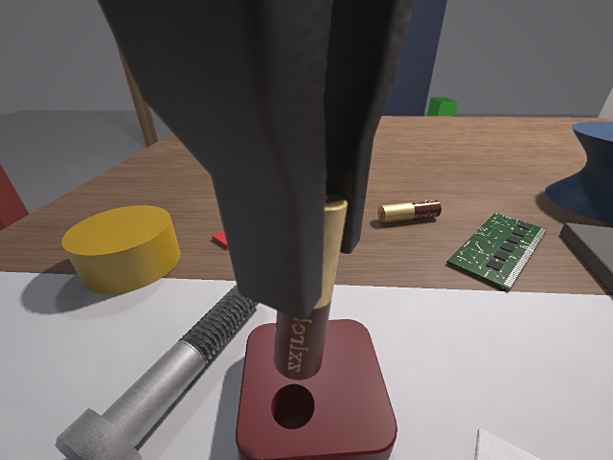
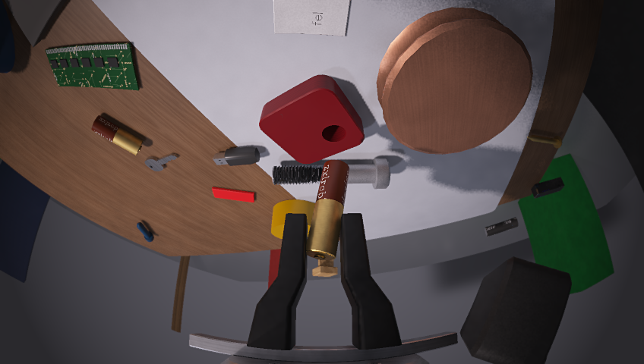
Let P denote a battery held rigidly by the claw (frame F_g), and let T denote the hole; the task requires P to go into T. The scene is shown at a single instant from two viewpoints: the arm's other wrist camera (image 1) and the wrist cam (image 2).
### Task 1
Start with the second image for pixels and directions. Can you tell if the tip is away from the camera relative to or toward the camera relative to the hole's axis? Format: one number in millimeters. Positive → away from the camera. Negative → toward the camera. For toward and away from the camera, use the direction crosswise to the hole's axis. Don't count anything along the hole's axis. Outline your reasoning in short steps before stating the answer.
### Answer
The second image: tip at (336, 167), hole at (334, 133)
The first image: tip at (297, 360), hole at (293, 405)
Let g be the gap along the axis, d the offset away from the second image's camera, and s the offset to the right in the second image
s ≈ 0.5 mm
In the second image it looks 18.3 mm out along the axis: 0.72 g + 0.69 d = 18.3
In the first image it looks 2.0 mm across the axis (right is positive): -0.88 d - 0.47 s = 2.0
Solving: g = 27.9 mm, d = -2.5 mm
So: -2.5

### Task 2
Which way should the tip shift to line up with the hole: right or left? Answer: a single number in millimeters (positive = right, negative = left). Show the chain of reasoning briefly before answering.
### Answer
Tip at (336, 167), hole at (334, 133)
Gap along the axis ≈ 27.9 mm
Pushed straight in, it lands at (334, 131)
Its miss has a component of 0.9 px right
Scale that way ≈ 1.6 px/mm
Offset = 0.9 / 1.6 = 0.6 mm
So: -0.6

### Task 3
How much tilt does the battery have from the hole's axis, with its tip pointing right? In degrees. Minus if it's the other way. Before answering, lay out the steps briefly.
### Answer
Tip at (336, 167)
50 mm back along its center line: (319, 255)
If it were straight, that would be at (340, 257)
The difference has a component of 20.3 px left
At about 2.23 px/mm, that's 20.3 / 2.23 = 9.1 mm
Its tail end leans asin(9.1 / 50) = 10° that way, so its tip points right
So: 10

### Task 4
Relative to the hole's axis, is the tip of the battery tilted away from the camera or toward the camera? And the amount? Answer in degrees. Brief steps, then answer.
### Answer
If it were straight, the battery would be seen about 54° from end-on
It's seen about 53° from end-on
Its tail end leans 54 - 53 = 1° toward the camera, so its tip points away from the camera
So: 1° away
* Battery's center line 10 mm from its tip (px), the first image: (300, 333)
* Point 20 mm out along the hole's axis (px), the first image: (291, 371)
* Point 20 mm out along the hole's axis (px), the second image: (335, 158)
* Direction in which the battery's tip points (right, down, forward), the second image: [0.18, -0.82, 0.55]
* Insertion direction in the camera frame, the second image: [0.00, -0.84, 0.55]
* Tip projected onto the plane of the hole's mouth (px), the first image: (298, 409)
